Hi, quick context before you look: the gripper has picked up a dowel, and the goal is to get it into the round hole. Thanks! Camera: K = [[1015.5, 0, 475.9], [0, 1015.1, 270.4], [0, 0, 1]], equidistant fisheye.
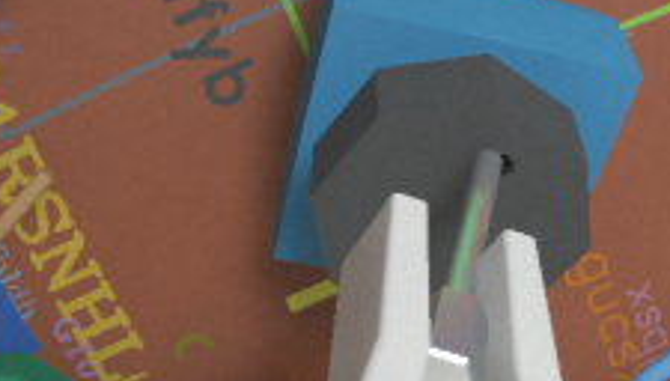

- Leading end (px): [488, 161]
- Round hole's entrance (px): [498, 168]
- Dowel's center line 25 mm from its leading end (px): [471, 233]
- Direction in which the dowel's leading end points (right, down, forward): [0.12, -0.56, 0.82]
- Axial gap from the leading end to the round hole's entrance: 1.7 mm
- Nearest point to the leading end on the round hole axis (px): [499, 173]
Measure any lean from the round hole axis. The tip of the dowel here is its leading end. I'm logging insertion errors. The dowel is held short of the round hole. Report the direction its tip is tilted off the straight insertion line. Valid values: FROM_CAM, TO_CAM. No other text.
FROM_CAM
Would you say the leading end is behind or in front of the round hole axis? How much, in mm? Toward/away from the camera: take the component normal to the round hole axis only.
3.0 mm in front
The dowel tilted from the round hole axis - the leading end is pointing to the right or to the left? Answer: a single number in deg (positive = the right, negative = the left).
11
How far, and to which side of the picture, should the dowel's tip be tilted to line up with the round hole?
11° to the left
